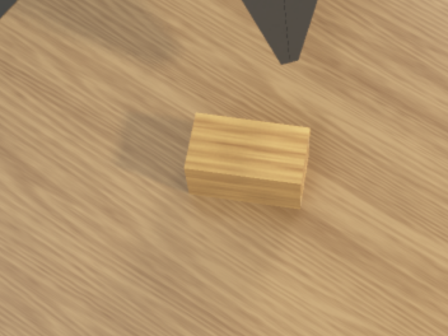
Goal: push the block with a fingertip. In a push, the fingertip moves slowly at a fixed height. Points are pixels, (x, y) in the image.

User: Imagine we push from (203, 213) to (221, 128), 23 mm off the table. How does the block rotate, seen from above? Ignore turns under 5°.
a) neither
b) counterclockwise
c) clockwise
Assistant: c
